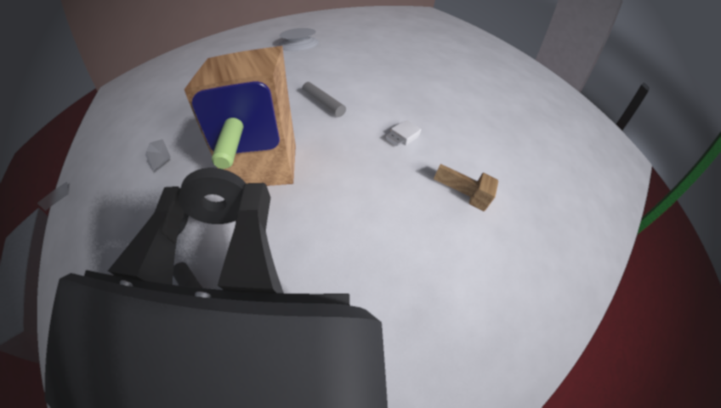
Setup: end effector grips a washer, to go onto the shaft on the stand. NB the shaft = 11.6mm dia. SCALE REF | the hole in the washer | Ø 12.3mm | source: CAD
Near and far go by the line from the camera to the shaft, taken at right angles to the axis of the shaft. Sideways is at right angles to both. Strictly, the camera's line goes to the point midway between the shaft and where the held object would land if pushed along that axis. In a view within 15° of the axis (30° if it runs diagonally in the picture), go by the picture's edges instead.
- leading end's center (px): (215, 193)
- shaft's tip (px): (221, 163)
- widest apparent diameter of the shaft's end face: 16 px
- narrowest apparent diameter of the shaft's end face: 11 px
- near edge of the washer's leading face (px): (221, 168)
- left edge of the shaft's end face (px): (213, 160)
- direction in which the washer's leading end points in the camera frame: [-0.23, -0.79, 0.57]
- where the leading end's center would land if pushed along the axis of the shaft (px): (222, 165)
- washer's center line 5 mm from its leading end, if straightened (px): (212, 202)
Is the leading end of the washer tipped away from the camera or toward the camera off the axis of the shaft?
away
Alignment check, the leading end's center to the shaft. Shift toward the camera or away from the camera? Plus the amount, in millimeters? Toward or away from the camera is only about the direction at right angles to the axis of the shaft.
toward, 1 mm
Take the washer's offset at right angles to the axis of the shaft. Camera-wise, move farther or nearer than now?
Nearer
